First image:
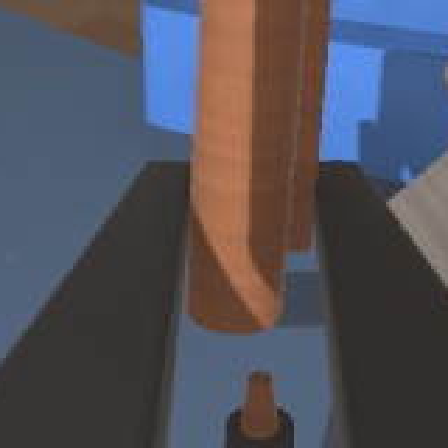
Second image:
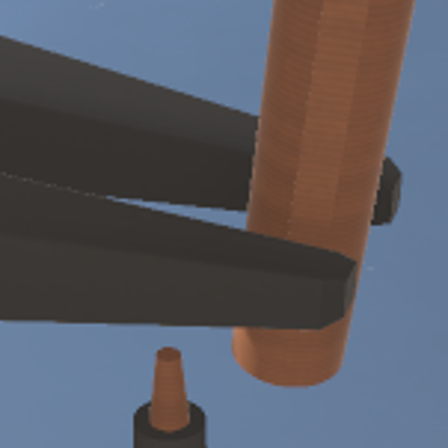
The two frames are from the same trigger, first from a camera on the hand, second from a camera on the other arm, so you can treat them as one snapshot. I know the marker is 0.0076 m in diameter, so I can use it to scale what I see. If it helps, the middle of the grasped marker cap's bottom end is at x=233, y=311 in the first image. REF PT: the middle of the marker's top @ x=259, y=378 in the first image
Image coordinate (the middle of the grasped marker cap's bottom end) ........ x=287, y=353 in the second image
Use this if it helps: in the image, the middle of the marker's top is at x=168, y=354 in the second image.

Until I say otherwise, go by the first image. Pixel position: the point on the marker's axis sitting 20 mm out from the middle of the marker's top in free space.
x=260, y=220
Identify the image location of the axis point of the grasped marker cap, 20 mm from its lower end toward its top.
x=244, y=148
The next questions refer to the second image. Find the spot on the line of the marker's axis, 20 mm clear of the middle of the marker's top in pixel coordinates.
x=165, y=145
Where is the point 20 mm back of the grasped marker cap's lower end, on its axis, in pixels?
x=319, y=154
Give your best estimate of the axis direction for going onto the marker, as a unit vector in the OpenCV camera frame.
[-0.02, 0.78, 0.63]
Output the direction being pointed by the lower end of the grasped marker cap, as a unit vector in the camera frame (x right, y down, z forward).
[-0.09, 0.71, 0.69]
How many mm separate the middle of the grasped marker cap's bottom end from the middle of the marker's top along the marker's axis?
0.7 mm
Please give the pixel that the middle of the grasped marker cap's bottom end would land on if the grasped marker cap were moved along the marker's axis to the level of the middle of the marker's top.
x=286, y=359
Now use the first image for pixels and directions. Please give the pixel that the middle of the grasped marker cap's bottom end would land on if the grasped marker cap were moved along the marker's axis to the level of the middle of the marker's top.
x=233, y=315
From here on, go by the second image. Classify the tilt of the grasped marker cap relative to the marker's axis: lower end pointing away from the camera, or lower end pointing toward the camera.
Away
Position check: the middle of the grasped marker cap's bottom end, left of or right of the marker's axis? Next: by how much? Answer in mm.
10.6 mm right
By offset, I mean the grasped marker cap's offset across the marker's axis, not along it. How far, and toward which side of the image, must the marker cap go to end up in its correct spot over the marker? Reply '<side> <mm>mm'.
left 10.6mm
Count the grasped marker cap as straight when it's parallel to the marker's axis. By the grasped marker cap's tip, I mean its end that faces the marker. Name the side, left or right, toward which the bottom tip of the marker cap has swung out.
left
